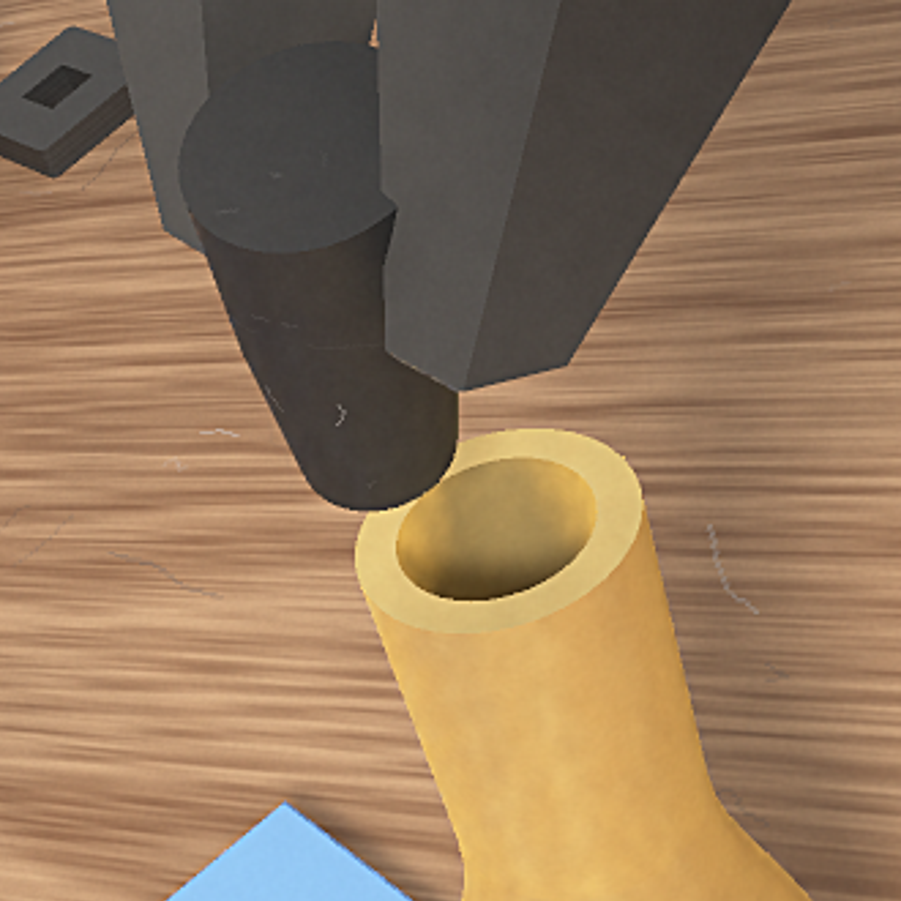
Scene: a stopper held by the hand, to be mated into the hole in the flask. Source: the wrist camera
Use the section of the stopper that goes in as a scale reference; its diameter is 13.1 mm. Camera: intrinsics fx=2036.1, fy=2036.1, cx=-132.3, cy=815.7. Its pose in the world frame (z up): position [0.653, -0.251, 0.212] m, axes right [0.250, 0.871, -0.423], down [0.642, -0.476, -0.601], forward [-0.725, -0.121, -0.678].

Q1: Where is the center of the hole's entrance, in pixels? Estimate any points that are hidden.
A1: [494, 527]
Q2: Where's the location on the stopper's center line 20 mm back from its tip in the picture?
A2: [333, 262]
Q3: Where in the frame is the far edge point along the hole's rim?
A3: [472, 466]
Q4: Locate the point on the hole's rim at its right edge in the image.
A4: [593, 493]
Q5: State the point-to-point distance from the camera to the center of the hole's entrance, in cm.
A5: 15.0 cm
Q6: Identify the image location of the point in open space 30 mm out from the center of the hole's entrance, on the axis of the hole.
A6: [386, 178]
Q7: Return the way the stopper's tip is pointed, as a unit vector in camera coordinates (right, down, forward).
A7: [0.34, 0.37, 0.86]
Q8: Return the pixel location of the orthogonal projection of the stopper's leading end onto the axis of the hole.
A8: [458, 410]
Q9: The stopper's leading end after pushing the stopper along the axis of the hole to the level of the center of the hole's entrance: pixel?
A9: [417, 557]
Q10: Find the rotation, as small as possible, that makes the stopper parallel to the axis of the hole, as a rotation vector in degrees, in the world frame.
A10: [-1, -18, 0]
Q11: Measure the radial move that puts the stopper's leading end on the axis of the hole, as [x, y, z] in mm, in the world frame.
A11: [1.1, 5.4, 0.0]
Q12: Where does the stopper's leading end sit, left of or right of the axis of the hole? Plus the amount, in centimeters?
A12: 0.6 cm left
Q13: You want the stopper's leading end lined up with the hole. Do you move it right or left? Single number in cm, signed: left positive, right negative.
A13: -0.6
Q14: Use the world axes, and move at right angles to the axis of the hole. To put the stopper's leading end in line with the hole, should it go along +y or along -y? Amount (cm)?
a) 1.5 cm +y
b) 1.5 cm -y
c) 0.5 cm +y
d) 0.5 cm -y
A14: c
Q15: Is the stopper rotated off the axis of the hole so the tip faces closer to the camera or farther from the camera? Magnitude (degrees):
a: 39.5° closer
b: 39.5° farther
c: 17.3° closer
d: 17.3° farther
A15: d
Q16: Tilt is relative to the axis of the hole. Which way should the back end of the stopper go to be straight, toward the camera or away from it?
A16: Away from the camera, by 17.3°.
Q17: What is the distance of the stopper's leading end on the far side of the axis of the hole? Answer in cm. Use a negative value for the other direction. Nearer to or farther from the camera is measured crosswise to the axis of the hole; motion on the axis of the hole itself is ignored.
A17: 0.0
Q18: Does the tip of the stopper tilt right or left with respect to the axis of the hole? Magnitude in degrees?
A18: 3.4° left
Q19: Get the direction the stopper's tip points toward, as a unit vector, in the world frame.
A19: [-0.30, 0.02, -0.95]
